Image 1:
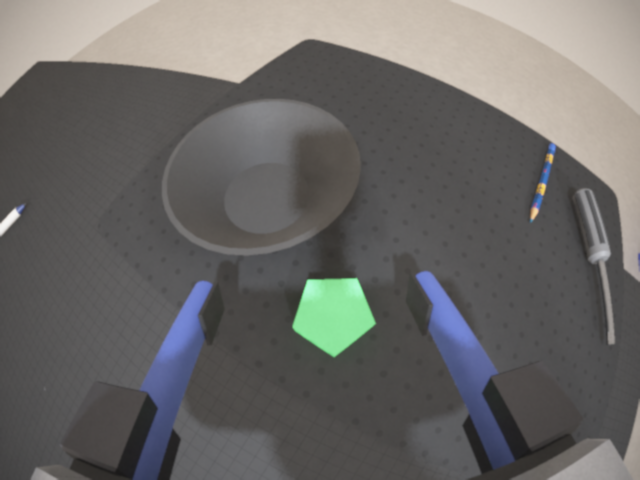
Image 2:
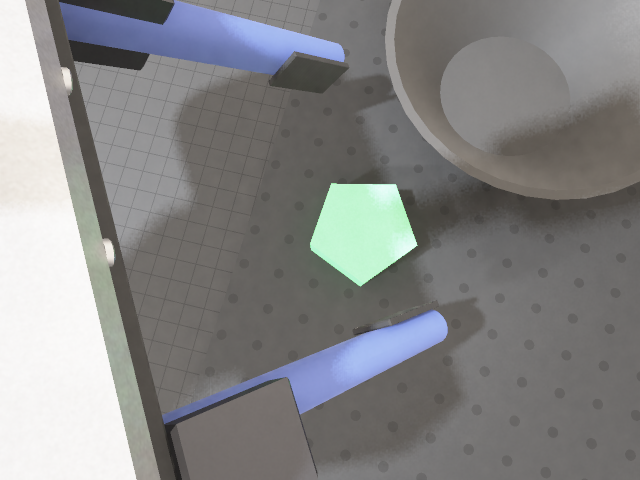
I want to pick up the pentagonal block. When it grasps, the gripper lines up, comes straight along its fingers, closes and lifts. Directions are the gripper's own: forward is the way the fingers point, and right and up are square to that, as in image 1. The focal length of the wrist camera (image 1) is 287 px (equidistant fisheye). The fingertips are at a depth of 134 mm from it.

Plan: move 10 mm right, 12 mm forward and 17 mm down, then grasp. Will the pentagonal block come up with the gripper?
Yes

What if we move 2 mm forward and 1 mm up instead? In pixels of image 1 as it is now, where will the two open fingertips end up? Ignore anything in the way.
(222, 291) and (406, 283)

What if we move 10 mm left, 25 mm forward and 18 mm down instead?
(223, 296) and (375, 291)

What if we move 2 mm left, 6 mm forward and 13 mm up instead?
(215, 266) and (402, 259)
